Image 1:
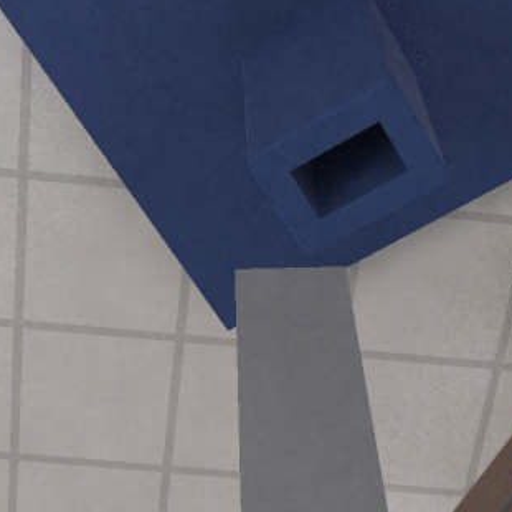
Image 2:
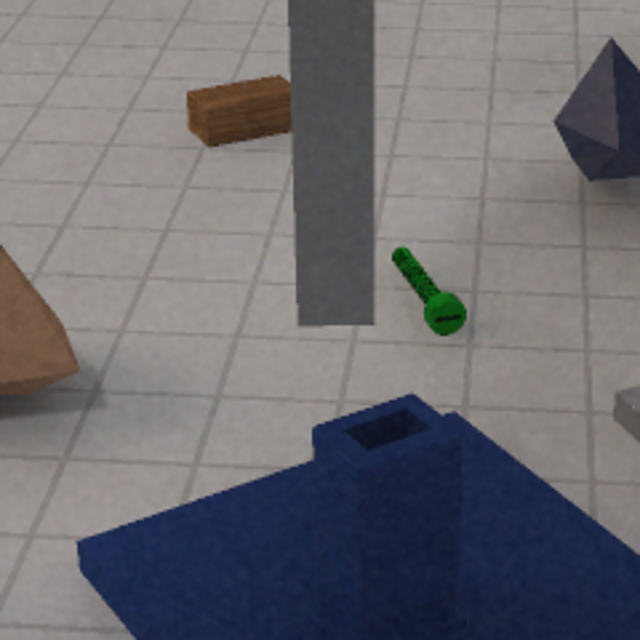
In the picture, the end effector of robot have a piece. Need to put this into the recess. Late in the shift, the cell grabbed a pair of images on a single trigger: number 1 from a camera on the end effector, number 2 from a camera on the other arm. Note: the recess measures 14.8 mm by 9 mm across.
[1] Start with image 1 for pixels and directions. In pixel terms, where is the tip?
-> (290, 295)

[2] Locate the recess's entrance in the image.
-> (348, 171)

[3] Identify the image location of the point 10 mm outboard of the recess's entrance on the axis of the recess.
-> (354, 200)

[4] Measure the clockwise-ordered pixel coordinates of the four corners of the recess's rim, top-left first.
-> (289, 171), (379, 121), (408, 170), (319, 219)

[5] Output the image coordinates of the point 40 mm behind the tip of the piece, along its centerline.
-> (307, 474)

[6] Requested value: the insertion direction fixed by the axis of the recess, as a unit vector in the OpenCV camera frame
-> [0.00, -0.51, 0.86]

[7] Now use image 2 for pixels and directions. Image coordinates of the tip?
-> (335, 315)

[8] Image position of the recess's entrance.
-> (387, 429)

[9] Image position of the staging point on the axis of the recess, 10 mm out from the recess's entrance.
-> (387, 385)

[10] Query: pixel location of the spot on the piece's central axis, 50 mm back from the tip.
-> (331, 55)

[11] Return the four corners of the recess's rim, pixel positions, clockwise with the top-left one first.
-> (343, 429), (406, 408), (431, 428), (367, 450)

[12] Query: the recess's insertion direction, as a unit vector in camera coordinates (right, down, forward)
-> [-0.02, 0.86, 0.51]

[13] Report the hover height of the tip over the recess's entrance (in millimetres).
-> 28 mm

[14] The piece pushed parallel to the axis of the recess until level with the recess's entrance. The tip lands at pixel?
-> (338, 444)

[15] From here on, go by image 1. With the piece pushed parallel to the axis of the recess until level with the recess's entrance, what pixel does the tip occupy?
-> (281, 204)

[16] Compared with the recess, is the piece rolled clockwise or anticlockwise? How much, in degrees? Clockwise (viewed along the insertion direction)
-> clockwise, 30 deg

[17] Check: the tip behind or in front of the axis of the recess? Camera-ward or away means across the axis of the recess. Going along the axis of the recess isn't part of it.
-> behind

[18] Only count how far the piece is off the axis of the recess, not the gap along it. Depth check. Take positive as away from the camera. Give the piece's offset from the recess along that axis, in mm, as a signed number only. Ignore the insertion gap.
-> +4

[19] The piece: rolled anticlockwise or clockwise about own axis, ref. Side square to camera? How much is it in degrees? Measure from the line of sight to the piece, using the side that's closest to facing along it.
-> clockwise, 5 deg

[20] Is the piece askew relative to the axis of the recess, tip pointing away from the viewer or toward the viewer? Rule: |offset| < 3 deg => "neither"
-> neither

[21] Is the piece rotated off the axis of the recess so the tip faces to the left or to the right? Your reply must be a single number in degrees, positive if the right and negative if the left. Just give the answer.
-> 0

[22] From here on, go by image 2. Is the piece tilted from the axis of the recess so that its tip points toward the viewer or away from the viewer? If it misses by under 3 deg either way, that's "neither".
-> neither

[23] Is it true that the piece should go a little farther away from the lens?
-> Yes

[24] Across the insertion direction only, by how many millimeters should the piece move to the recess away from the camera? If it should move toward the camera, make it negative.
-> +5 mm
